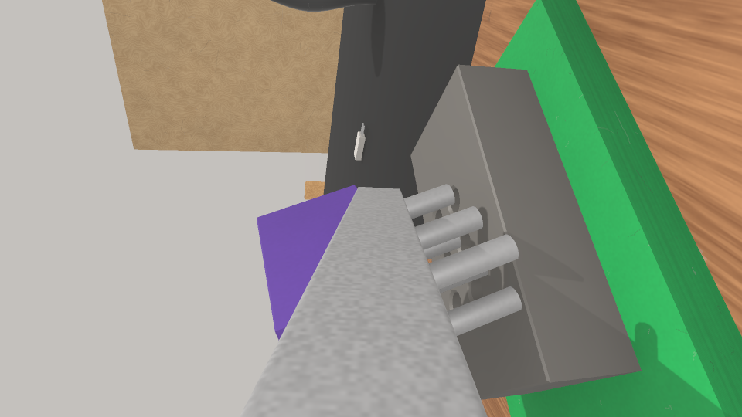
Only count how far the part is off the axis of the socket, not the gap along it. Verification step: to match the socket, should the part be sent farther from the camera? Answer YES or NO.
YES
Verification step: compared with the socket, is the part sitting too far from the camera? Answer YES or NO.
NO
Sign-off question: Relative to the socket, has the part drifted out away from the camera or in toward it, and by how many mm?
In toward the camera, 23.0 mm
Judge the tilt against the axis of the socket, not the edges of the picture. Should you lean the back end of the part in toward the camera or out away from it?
toward
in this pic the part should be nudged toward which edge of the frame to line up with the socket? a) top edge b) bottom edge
b
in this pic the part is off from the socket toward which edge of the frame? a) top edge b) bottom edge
a
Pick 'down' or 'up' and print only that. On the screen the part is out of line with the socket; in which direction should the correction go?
down
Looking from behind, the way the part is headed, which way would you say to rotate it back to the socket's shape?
Clockwise.
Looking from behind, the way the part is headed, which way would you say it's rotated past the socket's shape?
Counterclockwise.
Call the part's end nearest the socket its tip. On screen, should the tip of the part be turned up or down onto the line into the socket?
down
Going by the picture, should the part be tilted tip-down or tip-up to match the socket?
tip-down
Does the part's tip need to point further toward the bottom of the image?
Yes
